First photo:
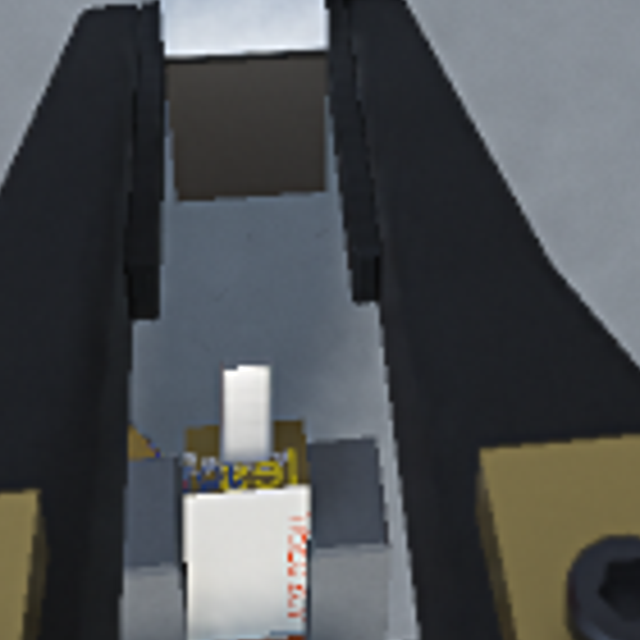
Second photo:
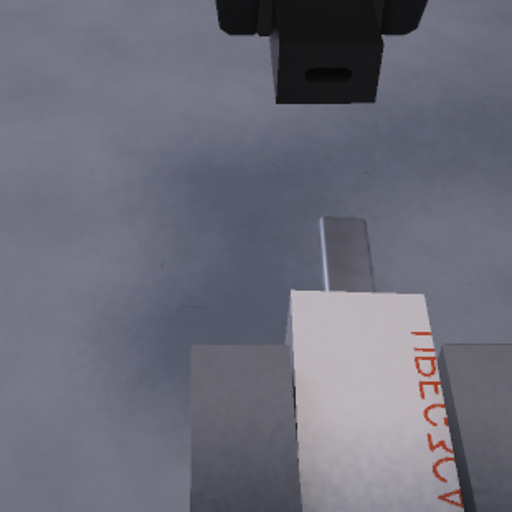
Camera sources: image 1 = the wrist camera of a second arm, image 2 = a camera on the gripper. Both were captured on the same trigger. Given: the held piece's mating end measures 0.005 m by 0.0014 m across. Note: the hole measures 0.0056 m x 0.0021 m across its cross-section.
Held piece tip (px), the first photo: [246, 362]
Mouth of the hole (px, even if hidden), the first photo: [250, 161]
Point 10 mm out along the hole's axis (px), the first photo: [254, 250]
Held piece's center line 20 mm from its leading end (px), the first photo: [245, 506]
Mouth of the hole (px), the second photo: [328, 75]
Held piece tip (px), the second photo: [341, 221]
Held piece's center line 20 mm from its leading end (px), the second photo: [359, 388]
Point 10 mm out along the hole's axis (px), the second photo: [337, 128]
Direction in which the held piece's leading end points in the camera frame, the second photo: [0.04, -0.67, 0.74]
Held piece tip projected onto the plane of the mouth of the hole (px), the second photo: [318, 78]
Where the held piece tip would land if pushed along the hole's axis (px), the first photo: [236, 158]
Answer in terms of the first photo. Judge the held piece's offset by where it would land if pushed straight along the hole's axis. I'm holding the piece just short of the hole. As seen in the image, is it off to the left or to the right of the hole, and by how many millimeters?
To the left, 1 mm
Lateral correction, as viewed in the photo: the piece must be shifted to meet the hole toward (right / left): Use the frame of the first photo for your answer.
Right
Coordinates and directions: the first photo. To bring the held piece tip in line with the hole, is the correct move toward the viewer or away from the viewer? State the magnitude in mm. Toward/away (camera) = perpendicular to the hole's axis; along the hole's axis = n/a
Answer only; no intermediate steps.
0 mm
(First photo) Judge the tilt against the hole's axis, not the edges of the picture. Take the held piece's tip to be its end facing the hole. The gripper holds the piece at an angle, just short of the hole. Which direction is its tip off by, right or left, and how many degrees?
Right, 2 degrees
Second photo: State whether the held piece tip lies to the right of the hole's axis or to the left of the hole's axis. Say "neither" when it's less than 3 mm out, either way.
neither
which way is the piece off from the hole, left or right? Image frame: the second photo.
left
